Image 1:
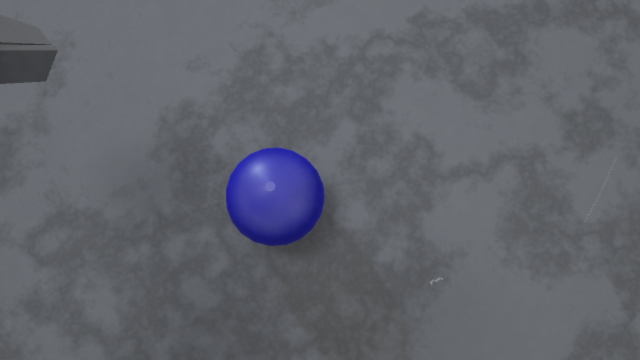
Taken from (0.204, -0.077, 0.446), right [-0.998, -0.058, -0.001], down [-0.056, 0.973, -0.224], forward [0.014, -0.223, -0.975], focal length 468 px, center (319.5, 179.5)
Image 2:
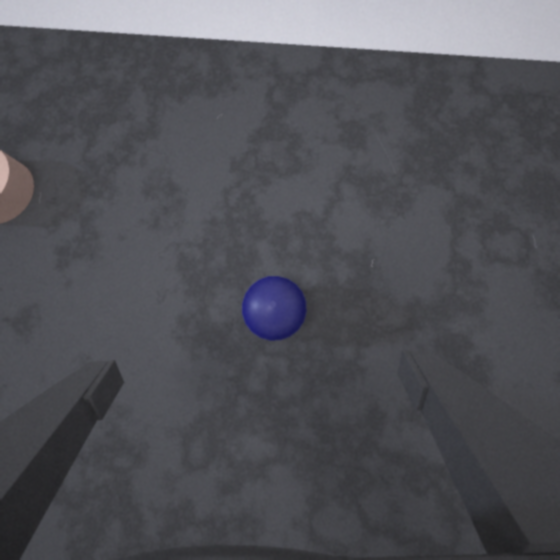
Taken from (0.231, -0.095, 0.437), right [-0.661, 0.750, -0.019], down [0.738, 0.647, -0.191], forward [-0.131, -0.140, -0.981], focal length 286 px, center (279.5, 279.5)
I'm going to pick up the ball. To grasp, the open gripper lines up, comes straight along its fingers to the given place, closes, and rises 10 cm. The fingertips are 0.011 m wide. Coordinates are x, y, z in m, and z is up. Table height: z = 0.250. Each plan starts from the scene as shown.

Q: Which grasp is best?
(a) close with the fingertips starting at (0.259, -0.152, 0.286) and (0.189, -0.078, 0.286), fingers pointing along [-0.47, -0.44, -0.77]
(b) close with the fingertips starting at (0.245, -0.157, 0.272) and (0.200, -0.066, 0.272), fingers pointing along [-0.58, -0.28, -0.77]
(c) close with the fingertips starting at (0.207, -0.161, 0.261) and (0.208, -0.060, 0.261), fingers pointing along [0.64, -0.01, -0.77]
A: (b)

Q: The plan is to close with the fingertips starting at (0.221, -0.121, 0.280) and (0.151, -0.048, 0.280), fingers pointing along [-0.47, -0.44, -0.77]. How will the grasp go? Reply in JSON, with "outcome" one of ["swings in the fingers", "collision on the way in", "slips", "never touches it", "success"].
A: {"outcome": "collision on the way in"}

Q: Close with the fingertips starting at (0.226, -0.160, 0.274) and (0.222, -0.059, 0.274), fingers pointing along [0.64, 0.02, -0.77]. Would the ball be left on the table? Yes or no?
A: No

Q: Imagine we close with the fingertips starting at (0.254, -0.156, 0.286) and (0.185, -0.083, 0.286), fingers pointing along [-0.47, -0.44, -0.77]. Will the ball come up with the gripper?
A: No.

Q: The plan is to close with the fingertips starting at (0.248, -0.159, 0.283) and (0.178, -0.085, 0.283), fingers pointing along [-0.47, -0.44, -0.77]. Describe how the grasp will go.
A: It slips out as the fingers close.
